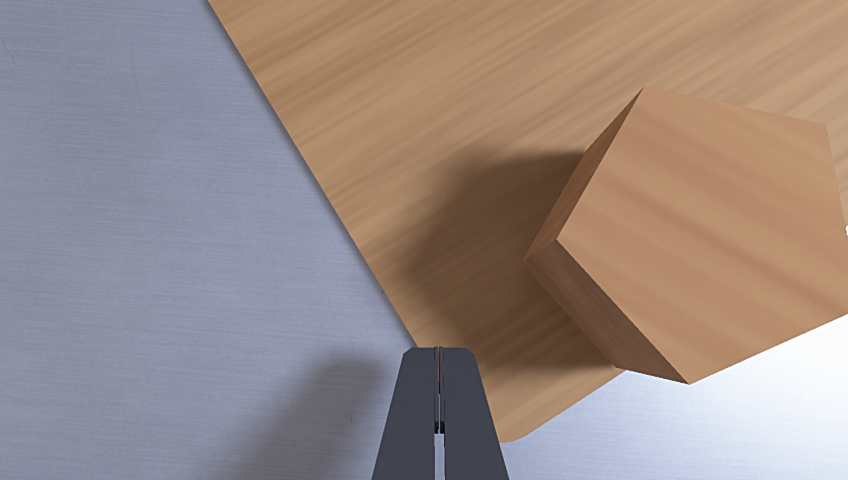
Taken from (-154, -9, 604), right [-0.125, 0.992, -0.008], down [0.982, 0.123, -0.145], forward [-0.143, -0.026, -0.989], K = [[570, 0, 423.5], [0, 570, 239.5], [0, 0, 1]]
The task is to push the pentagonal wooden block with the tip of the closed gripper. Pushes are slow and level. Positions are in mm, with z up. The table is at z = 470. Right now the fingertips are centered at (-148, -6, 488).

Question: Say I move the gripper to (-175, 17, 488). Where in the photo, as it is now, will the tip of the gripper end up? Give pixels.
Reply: (569, 239)

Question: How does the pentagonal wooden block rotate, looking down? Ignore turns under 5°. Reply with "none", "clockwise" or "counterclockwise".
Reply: clockwise

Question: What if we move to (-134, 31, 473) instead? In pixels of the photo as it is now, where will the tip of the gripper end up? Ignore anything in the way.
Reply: (597, 439)

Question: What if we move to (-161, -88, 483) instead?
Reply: (69, 246)

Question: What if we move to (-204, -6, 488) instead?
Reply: (470, 89)

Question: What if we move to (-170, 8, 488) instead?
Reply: (520, 255)

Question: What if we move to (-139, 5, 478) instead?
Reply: (483, 403)

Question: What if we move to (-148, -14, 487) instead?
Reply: (402, 348)
